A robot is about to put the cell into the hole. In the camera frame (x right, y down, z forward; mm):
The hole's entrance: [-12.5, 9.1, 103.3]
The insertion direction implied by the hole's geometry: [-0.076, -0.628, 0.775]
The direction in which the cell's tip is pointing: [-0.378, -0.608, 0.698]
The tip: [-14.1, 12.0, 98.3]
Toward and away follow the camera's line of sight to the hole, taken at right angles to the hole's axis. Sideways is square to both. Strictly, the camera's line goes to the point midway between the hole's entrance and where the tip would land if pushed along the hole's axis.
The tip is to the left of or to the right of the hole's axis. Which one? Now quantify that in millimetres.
left, 2.2 mm
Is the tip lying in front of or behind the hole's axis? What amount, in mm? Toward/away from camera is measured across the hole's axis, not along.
in front, 0.6 mm
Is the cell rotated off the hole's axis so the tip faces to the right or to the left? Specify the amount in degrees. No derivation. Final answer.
left, 18°
